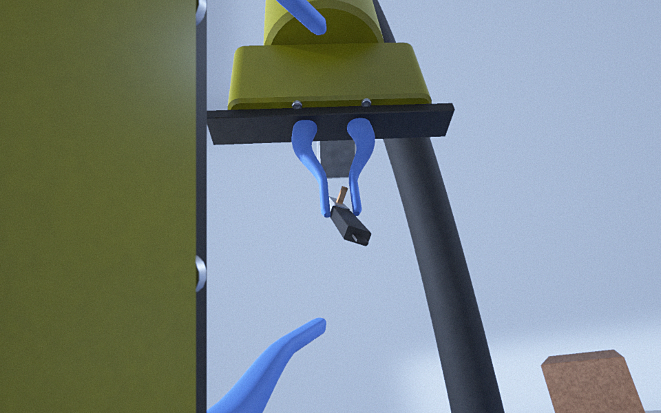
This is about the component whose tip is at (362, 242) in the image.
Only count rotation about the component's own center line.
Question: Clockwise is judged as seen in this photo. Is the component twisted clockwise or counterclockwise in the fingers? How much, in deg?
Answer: clockwise, 22°

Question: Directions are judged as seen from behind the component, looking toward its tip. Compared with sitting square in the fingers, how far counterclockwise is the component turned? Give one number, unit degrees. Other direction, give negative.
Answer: 22

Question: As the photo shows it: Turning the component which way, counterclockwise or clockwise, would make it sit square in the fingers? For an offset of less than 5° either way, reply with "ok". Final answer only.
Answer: counterclockwise

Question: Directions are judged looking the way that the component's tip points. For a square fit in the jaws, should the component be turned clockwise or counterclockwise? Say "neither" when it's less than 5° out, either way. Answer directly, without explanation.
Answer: clockwise
